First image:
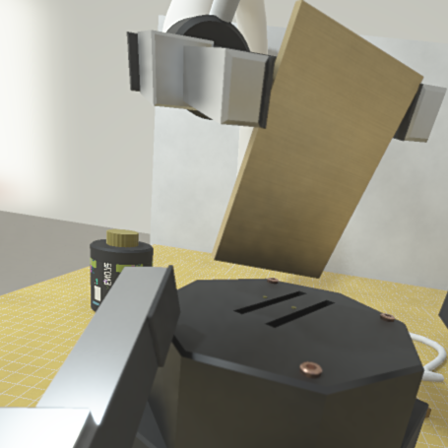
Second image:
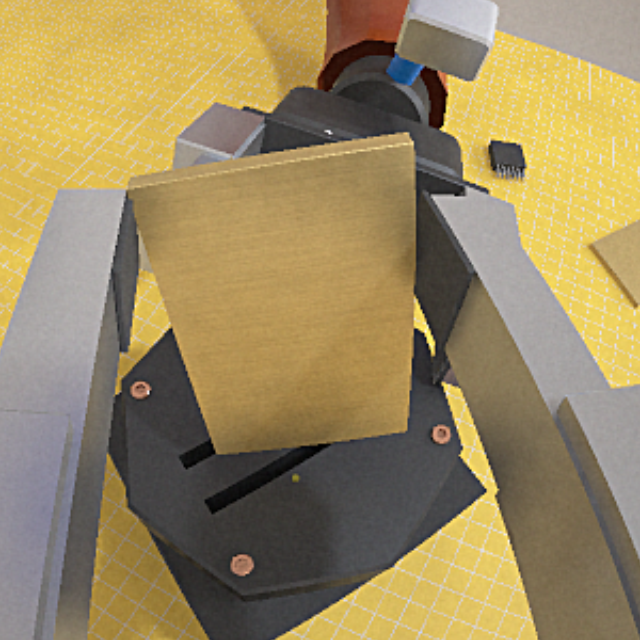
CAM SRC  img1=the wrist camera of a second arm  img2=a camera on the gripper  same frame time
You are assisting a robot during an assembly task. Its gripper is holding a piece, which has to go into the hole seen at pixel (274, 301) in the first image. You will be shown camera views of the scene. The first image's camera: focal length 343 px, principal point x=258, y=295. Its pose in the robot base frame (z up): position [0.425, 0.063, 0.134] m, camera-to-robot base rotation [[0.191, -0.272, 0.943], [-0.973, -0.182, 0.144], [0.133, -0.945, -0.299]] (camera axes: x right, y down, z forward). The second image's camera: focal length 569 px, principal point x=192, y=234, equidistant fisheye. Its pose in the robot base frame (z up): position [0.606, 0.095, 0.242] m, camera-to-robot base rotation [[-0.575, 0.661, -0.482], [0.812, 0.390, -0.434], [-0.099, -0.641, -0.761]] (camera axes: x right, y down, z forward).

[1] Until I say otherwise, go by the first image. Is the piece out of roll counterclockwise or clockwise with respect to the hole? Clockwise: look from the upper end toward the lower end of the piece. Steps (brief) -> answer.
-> Across its lower end, its midline runs from x=212, y=257 to x=316, y=276
Matched to the hole, that would run from x=228, y=275 to x=299, y=261
So it's rolled about 29° clockwise
So: Clockwise
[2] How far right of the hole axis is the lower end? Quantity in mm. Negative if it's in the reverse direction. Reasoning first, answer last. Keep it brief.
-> Lower end at x=268, y=267, hole at x=274, y=301
Gap along the axis ≈ 14.8 mm
Pushed straight in, it lands at x=263, y=302
Its miss has a component of 10.5 px left
Scale that way ≈ 2.39 px/mm
Offset = 10.5 / 2.39 = 4.4 mm
So: -4.4
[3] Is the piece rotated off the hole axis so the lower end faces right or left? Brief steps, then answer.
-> Lower end at x=268, y=267
50 mm back along its center line: x=323, y=139
If it were straight, that would be at x=288, y=131
The difference has a component of 35.4 px right
At about 2.91 px/mm, that's 35.4 / 2.91 = 12.2 mm
Its upper end leans asin(12.2 / 50) = 14° that way, so its lower end points left
So: Left
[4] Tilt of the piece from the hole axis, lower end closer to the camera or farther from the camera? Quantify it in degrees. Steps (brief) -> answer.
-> If it were straight, the piece would be seen about 77° from end-on
It's seen about 67° from end-on
Its upper end leans 77 - 67 = 10° closer to the camera, so its lower end points farther from the camera
So: 10° farther
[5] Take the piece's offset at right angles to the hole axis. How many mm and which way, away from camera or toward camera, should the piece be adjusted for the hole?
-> 4.2 mm away from the camera.
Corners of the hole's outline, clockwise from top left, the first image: x=232, y=310, x=299, y=290, x=307, y=293, x=241, y=314
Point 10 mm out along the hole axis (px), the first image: x=278, y=278
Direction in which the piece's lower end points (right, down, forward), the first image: [-0.35, 0.81, 0.46]
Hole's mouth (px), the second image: x=285, y=463
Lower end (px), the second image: x=311, y=438
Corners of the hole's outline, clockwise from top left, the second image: x=203, y=500, x=352, y=412, x=361, y=425, x=212, y=514
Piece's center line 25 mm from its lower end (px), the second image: x=302, y=374
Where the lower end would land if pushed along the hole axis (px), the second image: x=306, y=456
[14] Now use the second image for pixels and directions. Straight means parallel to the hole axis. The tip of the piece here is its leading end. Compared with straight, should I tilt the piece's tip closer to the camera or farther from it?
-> Farther from the camera.
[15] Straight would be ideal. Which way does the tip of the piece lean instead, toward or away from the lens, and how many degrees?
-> Toward the lens, 13°
